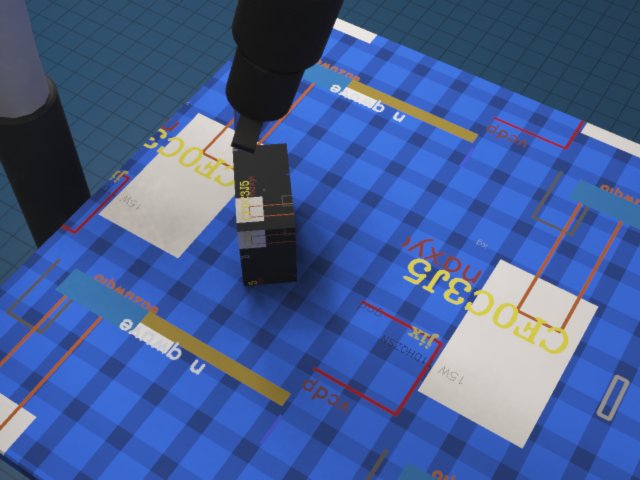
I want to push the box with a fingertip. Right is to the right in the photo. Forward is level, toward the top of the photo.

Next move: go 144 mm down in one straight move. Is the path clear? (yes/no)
no
